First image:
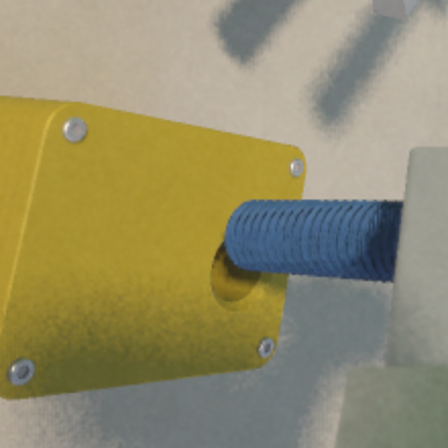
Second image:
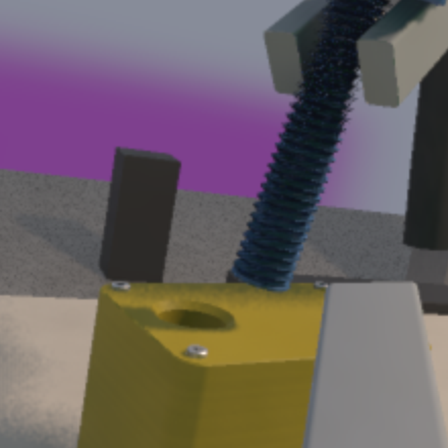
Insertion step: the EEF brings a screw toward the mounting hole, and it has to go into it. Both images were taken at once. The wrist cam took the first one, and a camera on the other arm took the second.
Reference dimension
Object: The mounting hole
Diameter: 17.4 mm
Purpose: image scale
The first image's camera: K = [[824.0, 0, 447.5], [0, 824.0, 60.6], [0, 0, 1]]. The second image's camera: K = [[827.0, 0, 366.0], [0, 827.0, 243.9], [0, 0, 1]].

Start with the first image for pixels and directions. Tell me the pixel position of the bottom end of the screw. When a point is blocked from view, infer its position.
x=251, y=234

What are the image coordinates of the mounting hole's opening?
x=244, y=267

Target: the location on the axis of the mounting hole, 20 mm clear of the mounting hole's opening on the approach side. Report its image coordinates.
x=306, y=280

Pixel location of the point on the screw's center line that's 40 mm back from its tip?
x=383, y=240

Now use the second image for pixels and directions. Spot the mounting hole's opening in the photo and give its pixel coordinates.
x=193, y=313

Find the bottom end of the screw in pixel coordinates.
x=259, y=279

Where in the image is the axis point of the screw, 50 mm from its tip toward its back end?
x=326, y=92

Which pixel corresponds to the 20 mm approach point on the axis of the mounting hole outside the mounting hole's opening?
x=205, y=238

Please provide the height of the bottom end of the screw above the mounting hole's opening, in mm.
12 mm

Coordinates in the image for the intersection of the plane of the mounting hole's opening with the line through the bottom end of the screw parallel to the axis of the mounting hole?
x=251, y=324

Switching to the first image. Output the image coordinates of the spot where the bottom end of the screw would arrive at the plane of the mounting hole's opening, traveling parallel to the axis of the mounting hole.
x=214, y=227

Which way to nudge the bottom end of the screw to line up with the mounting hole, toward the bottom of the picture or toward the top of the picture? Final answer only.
Down

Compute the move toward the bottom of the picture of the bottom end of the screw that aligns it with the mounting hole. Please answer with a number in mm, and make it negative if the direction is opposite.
+7

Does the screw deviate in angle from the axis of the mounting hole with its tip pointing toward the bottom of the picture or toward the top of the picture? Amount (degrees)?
Down, 5°

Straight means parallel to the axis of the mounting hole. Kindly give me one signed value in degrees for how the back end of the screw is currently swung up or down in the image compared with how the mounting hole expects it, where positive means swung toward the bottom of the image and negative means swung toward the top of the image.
-5°

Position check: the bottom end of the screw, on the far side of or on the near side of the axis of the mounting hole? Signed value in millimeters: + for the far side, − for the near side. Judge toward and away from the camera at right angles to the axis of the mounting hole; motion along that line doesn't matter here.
-13

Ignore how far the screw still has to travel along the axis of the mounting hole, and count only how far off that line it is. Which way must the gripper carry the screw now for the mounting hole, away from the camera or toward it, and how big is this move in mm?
Away from the camera, 13 mm.

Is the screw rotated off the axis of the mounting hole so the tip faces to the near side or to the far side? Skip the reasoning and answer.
Far side

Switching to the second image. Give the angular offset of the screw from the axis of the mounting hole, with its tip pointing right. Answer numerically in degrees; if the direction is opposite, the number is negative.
-9
